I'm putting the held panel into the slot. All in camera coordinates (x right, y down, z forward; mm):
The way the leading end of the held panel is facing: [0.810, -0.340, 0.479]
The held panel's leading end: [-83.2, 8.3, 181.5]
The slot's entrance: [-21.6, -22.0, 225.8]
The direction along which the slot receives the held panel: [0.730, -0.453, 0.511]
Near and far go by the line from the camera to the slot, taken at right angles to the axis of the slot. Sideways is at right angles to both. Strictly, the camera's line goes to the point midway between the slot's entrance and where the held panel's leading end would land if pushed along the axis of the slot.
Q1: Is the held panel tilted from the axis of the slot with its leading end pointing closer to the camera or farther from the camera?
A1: closer

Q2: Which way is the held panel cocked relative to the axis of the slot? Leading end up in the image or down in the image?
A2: down

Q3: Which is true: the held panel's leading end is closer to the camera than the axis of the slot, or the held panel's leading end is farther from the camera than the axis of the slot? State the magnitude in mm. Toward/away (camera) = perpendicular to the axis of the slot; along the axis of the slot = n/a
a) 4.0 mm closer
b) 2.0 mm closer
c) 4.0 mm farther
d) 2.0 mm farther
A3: b

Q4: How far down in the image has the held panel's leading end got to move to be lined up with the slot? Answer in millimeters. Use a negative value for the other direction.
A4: +7.2
